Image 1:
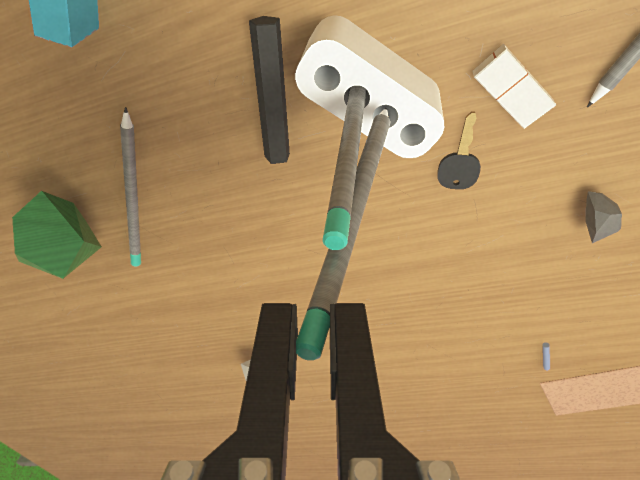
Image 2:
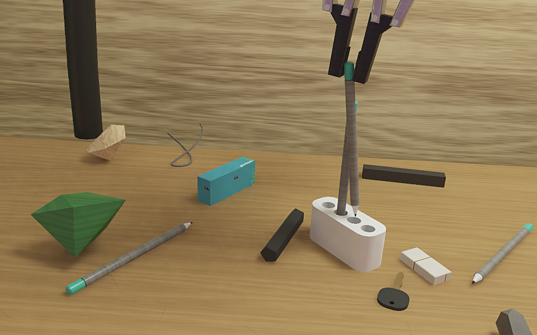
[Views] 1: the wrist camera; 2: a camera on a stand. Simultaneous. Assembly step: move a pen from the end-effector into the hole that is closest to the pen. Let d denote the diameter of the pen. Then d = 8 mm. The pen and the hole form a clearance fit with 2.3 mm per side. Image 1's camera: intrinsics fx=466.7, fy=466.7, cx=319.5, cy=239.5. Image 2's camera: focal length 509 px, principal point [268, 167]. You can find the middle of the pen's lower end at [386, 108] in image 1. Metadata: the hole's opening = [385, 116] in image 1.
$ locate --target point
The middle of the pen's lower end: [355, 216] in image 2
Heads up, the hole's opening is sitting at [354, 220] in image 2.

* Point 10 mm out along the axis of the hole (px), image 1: [384, 126]
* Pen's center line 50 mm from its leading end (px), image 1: [366, 168]
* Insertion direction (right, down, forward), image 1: [0.13, -0.66, 0.74]
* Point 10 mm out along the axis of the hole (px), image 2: [355, 210]
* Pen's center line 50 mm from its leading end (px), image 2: [353, 165]
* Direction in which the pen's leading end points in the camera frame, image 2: [0.11, 0.91, 0.40]
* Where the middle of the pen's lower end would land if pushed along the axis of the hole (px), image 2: [355, 217]
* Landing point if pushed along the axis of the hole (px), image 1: [386, 107]

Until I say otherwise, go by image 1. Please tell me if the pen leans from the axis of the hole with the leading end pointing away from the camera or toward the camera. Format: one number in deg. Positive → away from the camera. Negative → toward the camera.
-3

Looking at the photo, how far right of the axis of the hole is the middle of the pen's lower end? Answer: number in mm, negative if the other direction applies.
0

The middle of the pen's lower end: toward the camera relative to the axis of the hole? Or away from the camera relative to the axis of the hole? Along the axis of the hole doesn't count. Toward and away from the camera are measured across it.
Toward

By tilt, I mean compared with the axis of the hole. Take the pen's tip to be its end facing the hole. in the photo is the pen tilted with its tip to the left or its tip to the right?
right

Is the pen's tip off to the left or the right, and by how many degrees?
The right, 8°
